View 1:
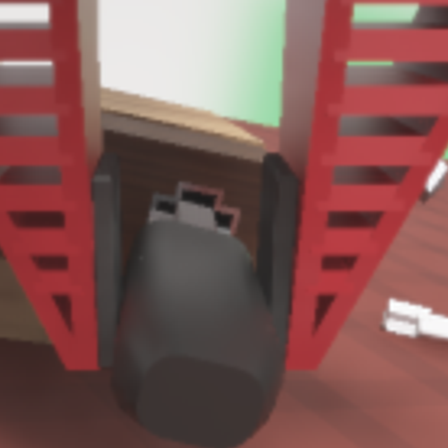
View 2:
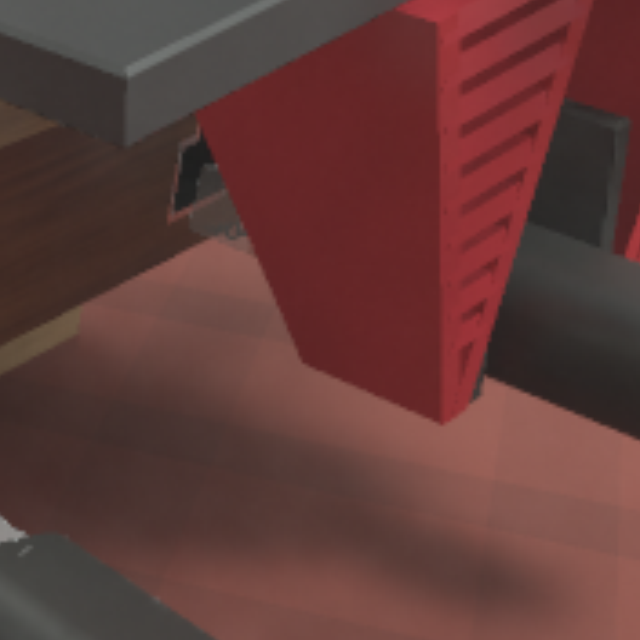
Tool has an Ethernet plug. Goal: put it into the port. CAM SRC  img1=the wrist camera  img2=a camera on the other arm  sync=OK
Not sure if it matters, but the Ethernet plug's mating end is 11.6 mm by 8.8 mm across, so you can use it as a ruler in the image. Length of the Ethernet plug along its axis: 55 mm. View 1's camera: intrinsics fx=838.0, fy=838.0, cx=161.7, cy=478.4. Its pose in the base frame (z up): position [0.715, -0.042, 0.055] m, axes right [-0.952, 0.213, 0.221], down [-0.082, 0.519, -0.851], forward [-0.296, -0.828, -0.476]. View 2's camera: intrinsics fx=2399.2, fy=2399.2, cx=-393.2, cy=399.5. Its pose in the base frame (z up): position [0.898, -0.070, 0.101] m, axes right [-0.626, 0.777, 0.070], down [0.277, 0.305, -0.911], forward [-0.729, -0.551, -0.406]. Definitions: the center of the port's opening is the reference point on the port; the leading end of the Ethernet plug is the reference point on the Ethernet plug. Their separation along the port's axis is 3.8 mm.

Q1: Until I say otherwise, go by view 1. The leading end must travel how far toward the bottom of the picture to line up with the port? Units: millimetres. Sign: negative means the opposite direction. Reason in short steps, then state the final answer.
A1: Leading end at [185, 241], port at [190, 230]
Gap along the axis ≈ 3.8 mm
Pushed straight in, it lands at [179, 234]
Its miss has a component of 3.2 px toward the bottom of the picture
Scale that way ≈ 6.72 px/mm
Offset = 3.2 / 6.72 = 0.5 mm
Answer: -0.5
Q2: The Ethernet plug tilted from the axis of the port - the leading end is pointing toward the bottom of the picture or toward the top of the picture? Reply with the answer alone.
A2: Down
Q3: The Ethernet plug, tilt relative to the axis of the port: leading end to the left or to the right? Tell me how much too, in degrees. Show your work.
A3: Leading end at [185, 241]
50 mm back along its center line: [197, 379]
If it were straight, that would be at [307, 389]
The difference has a component of 107.8 px to the left
At about 10.13 px/mm, that's 107.8 / 10.13 = 10.6 mm
Its tail end leans asin(10.6 / 50) = 12° that way, so its leading end points to the right
Answer: Right, 12 degrees
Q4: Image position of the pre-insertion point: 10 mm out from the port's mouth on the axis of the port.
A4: [208, 250]
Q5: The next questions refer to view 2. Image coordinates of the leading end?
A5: [230, 190]
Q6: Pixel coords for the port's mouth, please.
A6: [203, 168]
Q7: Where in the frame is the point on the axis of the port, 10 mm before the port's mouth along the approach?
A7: [296, 194]
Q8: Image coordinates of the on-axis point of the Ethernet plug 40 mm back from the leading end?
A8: [593, 332]
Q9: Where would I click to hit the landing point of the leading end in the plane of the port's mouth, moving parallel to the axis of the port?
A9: [195, 180]
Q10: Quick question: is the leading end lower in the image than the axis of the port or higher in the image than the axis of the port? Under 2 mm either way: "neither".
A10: neither
